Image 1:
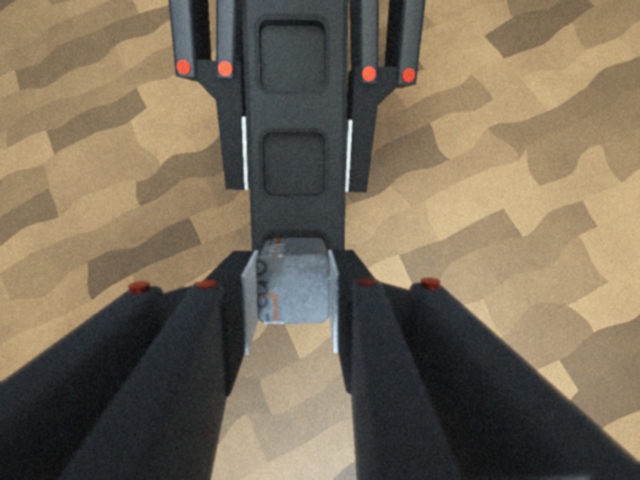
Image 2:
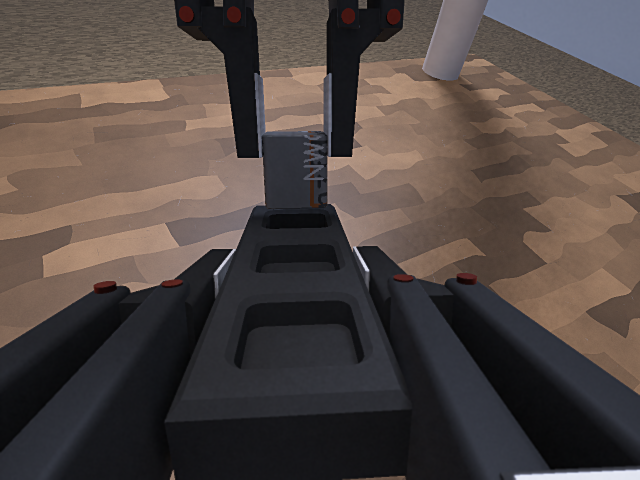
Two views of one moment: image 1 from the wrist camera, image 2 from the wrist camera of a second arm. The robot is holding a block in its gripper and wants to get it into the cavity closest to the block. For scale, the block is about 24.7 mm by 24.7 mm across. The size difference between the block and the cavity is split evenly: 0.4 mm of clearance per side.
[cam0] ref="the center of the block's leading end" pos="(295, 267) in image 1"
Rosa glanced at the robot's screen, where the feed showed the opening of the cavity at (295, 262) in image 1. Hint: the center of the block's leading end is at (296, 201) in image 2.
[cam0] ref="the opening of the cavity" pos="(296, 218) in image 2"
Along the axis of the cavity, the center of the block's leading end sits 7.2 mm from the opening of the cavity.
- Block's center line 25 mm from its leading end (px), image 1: (293, 287)
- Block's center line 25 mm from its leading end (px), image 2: (294, 140)
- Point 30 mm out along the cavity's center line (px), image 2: (295, 146)
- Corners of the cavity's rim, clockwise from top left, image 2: (268, 210), (324, 209), (329, 226), (264, 227)
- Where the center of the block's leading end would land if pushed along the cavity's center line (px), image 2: (296, 218)
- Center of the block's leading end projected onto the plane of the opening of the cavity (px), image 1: (295, 262)

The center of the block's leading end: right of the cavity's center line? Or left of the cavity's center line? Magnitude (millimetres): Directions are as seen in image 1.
0 mm

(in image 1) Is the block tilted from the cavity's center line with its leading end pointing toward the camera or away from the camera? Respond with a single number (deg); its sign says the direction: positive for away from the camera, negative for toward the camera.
0
